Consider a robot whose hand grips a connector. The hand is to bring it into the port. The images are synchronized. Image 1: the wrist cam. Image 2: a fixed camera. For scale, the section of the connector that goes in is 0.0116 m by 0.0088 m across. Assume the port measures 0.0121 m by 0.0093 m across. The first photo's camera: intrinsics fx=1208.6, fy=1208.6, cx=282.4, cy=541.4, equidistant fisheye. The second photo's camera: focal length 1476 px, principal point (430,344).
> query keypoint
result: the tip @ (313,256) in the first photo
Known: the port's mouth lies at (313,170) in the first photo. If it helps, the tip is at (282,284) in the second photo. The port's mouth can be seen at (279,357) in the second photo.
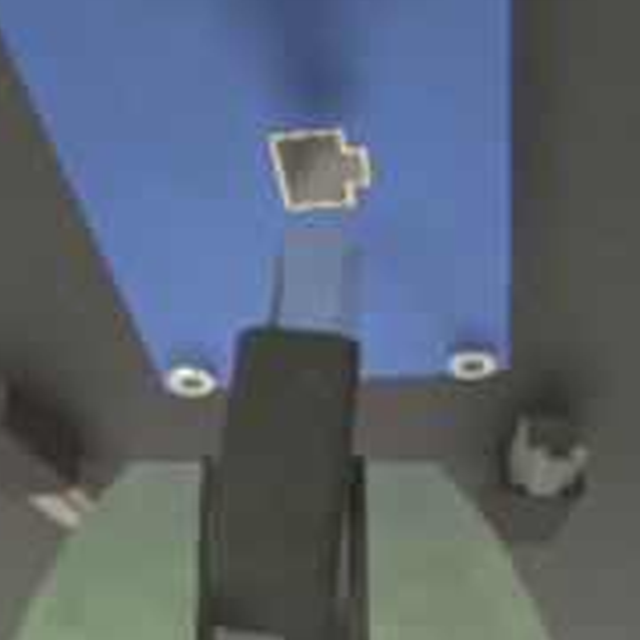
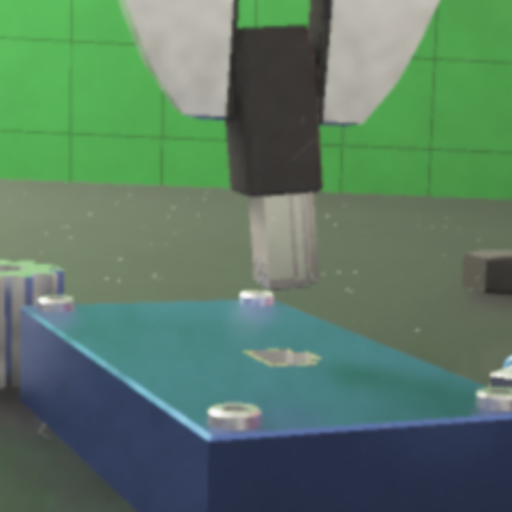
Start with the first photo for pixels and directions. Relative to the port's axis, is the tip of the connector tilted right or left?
Right

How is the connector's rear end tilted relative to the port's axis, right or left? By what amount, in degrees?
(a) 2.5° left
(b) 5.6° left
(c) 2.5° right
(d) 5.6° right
b
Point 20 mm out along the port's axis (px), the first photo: (313,316)
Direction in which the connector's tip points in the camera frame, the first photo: [0.11, -0.91, 0.40]
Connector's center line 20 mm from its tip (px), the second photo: (273,159)
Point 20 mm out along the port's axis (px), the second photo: (283,234)
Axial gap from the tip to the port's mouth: 12.1 mm
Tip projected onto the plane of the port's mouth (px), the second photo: (280,357)
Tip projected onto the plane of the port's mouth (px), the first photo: (313,171)

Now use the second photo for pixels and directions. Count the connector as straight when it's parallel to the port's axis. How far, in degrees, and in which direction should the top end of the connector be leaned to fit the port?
5.6° to the right

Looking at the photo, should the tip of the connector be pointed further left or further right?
It should be pointed further left.

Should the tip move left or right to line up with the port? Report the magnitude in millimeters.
Left, 0.1 mm
